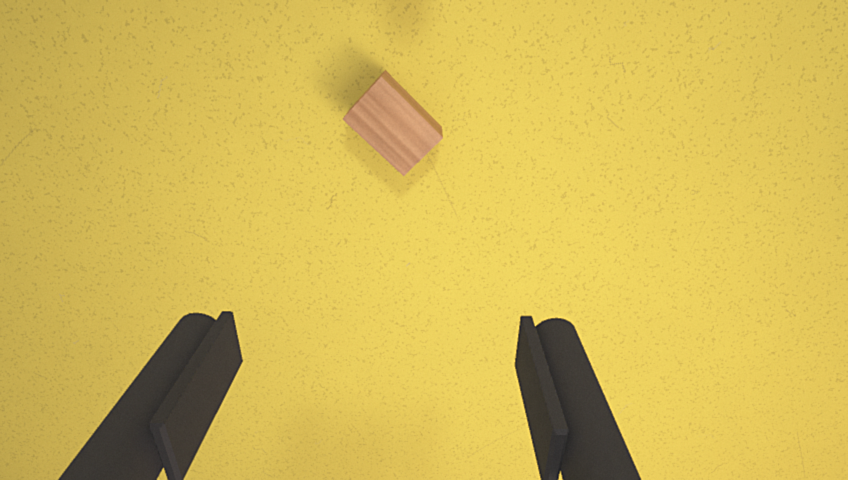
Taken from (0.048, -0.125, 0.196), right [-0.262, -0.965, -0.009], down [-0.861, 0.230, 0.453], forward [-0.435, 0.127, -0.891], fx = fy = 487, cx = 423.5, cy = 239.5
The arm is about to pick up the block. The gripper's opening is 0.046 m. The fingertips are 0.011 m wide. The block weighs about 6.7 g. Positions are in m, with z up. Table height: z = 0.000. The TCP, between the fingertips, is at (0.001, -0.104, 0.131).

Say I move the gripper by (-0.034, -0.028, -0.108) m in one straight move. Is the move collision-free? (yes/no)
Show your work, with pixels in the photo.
Path of the gripper's tip: (377, 337) to (498, 215)
Height above the table: 0.131 m to 0.023 m
Nothing is in the way.
Answer: yes
